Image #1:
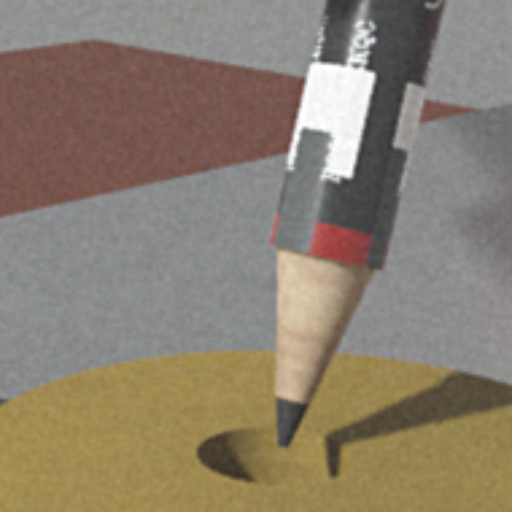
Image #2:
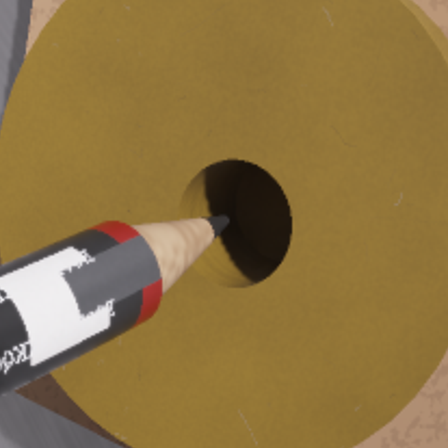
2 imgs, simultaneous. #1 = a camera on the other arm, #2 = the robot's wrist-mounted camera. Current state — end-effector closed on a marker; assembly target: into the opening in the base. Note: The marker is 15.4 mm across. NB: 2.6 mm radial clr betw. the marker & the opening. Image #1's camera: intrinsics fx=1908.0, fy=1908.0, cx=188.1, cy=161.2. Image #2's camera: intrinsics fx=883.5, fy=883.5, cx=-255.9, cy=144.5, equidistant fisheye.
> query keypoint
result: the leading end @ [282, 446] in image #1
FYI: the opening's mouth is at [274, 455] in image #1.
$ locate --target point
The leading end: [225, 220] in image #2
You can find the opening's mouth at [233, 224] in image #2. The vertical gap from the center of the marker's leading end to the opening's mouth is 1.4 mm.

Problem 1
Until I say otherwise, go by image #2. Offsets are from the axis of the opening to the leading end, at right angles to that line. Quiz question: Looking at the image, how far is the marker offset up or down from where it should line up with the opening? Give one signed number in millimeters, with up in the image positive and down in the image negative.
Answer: +1.0 mm
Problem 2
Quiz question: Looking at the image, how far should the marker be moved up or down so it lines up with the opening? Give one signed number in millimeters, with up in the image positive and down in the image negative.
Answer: -1.0 mm
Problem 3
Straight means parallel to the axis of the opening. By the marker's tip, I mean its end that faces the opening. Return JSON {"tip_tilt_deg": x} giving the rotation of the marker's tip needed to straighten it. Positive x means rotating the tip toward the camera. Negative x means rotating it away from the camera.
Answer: {"tip_tilt_deg": -17.2}
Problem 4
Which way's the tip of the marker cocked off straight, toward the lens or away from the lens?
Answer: Toward
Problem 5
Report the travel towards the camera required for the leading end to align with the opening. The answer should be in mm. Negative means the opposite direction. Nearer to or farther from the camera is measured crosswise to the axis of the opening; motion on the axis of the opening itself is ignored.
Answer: +0.6
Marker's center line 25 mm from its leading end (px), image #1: [325, 261]
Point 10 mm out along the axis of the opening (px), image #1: [277, 382]
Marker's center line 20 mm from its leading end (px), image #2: [146, 260]
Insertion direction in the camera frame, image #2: [0.80, -0.05, 0.60]
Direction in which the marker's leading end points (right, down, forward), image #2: [0.90, -0.24, 0.37]
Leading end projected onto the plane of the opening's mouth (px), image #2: [228, 219]
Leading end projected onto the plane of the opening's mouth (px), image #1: [282, 456]
